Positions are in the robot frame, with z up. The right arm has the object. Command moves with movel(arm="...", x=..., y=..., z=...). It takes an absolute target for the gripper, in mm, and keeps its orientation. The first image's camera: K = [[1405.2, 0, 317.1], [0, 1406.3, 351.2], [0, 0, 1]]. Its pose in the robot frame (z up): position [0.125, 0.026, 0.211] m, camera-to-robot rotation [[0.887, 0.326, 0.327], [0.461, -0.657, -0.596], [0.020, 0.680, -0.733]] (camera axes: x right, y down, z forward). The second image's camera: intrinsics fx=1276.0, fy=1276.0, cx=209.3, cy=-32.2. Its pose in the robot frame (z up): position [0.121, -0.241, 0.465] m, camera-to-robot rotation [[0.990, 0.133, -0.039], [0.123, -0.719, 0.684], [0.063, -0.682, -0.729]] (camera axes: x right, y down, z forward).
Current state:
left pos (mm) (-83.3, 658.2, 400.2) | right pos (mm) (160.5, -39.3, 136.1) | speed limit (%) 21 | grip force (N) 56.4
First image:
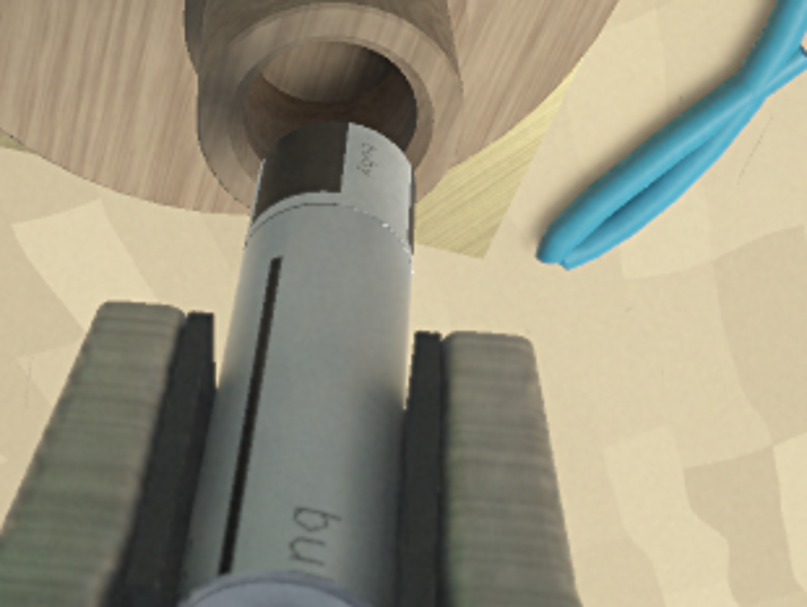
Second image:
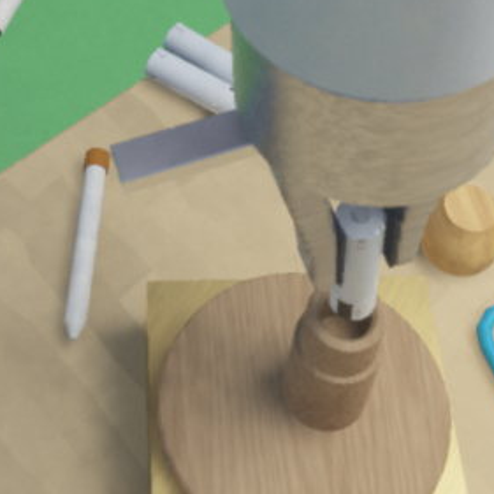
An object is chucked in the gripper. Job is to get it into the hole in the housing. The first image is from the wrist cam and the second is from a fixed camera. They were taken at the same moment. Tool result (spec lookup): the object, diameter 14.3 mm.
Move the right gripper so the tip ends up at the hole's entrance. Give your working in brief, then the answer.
Now at (160.5, -39.3, 136.1)
Move by (-0.3, 0.0, -9.4)
x: 160.5 - 0.3 = 160.2
y: -39.3 + 0.0 = -39.3
z: 136.1 - 9.4 = 126.7
Answer: movel(arm="right", x=160.2, y=-39.3, z=126.7)
